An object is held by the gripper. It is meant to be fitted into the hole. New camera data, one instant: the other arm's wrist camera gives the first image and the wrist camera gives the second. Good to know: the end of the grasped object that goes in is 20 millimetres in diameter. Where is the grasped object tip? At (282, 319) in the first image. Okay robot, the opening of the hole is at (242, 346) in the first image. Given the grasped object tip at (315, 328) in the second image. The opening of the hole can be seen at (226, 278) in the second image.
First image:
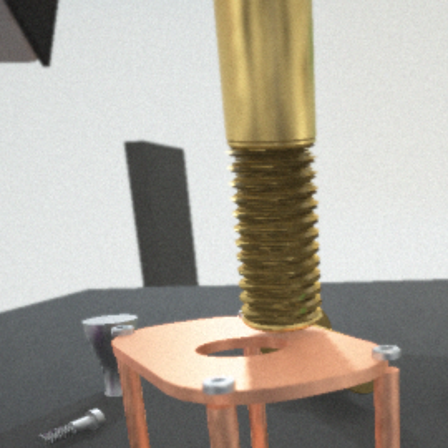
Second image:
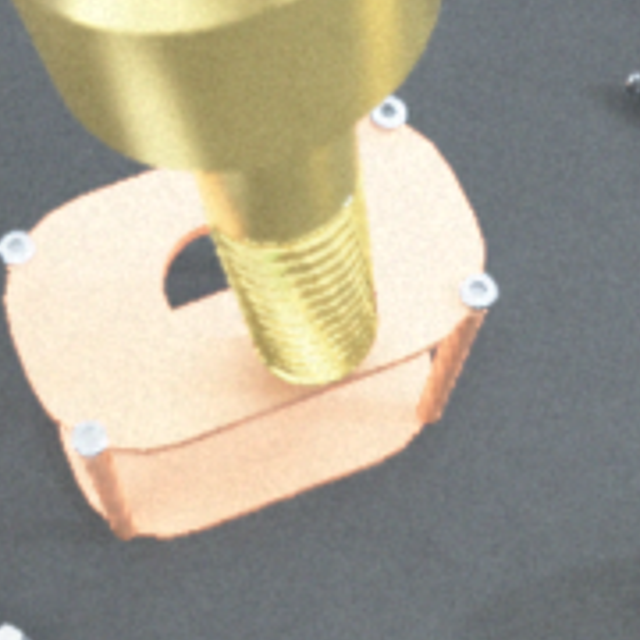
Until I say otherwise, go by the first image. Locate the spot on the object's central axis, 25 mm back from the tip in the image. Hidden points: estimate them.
(275, 213)

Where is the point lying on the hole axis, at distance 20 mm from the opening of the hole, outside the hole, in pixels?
(234, 253)

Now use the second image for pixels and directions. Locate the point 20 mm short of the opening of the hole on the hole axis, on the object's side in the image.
(222, 206)

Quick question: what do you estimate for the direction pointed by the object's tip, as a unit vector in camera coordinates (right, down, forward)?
[0.20, 0.25, 0.95]

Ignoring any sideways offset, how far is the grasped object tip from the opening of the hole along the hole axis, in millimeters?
2.9 mm

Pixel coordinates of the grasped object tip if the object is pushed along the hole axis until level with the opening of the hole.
(314, 337)

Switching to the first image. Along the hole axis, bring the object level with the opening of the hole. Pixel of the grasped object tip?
(283, 331)

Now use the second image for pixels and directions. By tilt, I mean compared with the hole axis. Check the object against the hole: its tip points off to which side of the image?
Right

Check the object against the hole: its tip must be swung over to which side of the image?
Left

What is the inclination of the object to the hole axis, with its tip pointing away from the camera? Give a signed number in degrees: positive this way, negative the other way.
0.0

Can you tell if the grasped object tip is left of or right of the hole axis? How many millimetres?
14.2 mm right

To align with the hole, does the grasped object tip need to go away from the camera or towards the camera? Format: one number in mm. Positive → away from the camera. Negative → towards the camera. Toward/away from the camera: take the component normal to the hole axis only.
9.9

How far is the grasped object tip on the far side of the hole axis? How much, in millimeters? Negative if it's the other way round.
-9.9

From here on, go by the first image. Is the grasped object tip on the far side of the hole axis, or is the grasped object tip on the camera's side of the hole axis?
far side

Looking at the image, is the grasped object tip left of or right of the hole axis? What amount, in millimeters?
9.6 mm right

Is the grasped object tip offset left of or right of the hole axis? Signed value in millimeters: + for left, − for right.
-9.6
